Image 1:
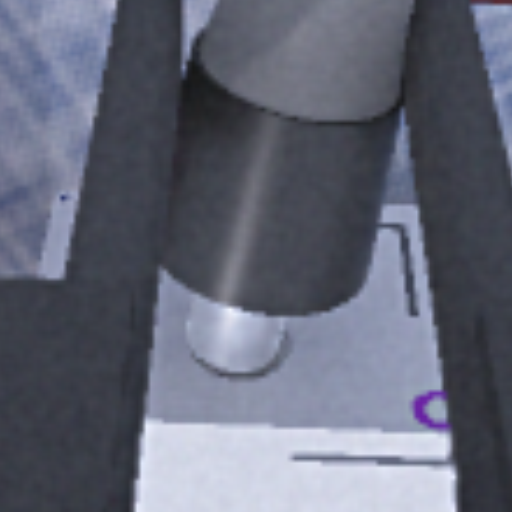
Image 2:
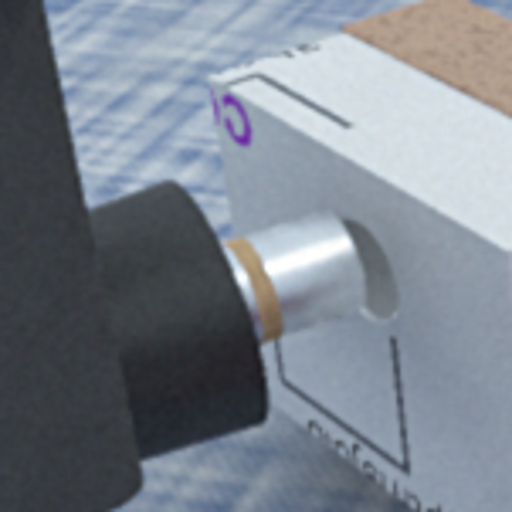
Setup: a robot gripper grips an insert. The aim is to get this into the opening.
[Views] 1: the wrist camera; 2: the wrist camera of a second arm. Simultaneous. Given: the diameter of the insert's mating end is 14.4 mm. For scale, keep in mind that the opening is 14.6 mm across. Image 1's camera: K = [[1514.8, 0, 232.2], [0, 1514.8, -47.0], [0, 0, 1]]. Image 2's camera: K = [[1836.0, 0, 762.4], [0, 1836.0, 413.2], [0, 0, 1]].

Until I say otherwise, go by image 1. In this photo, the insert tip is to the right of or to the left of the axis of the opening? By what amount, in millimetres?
left, 1.5 mm
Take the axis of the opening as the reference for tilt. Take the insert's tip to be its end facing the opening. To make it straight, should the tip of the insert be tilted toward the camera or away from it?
The tip should be tilted 3° away from the camera.
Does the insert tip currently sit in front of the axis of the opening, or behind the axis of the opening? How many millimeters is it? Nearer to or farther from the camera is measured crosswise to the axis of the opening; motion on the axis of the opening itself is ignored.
in front, 4.1 mm
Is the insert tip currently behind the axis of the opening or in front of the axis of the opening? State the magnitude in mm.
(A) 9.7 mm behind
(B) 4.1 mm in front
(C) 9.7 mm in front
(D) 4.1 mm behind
B
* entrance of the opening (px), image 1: [240, 343]
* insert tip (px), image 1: [230, 342]
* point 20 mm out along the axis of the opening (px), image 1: [244, 240]
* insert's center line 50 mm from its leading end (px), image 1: [301, 58]
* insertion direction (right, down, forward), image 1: [-0.03, 0.89, 0.45]
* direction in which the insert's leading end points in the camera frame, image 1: [-0.20, 0.89, 0.40]
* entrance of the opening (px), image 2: [364, 272]
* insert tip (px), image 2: [343, 259]
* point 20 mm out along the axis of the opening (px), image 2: [239, 323]
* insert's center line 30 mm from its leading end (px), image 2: [131, 332]
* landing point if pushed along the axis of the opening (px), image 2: [367, 250]
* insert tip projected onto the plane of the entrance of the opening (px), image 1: [229, 361]
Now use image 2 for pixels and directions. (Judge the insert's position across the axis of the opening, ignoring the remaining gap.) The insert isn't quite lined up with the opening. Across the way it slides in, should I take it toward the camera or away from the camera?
away
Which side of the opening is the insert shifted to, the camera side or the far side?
The camera side, 3.5 mm.
